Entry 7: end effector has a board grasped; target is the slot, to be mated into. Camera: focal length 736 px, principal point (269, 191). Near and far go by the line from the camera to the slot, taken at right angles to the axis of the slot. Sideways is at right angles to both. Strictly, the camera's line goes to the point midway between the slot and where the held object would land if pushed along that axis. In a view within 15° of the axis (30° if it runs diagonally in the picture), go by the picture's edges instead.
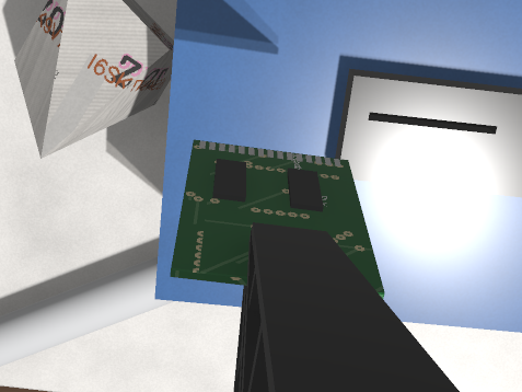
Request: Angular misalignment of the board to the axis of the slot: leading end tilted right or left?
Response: right
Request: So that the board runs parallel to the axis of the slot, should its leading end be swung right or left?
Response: left
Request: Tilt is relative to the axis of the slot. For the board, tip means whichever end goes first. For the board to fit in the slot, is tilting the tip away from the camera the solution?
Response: Yes
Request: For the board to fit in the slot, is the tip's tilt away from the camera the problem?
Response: No
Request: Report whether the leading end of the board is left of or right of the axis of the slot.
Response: left
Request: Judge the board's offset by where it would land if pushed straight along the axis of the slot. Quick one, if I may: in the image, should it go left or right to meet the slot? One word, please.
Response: right
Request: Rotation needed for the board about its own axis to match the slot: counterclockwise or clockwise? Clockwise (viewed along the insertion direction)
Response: counterclockwise
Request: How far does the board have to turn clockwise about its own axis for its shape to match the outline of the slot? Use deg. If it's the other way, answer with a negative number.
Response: -2
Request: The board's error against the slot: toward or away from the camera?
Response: Toward
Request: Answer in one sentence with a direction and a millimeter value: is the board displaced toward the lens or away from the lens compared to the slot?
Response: It is displaced 22.6 mm toward the lens.
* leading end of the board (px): (271, 153)
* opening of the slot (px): (433, 123)
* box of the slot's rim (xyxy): [368, 112, 497, 134]
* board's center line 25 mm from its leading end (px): (274, 211)
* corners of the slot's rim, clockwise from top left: (369, 112), (497, 126), (495, 134), (368, 120)
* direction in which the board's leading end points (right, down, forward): [-0.02, -0.46, 0.89]
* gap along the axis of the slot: 32.7 mm
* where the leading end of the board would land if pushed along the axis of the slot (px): (266, 113)
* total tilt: 7°
